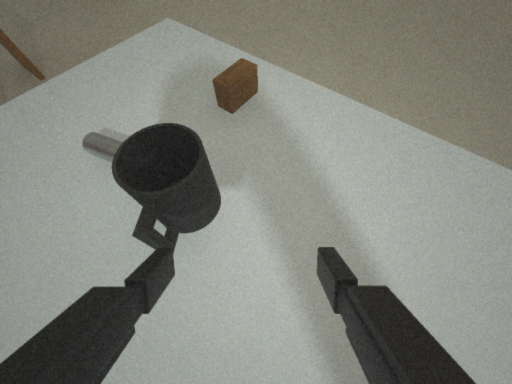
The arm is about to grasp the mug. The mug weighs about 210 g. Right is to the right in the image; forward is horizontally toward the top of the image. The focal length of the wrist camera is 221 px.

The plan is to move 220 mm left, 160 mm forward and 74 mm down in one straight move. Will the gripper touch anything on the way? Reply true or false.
true

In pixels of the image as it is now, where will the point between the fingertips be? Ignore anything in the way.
[77, 143]
